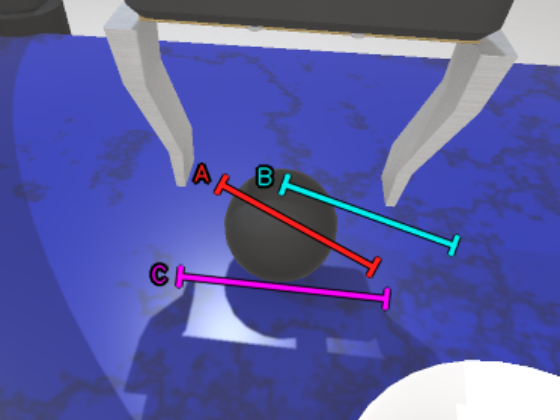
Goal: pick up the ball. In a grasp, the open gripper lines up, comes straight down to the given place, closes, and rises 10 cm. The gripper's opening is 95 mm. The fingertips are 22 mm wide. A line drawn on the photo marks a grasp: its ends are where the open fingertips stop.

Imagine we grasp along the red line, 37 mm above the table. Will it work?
Yes.
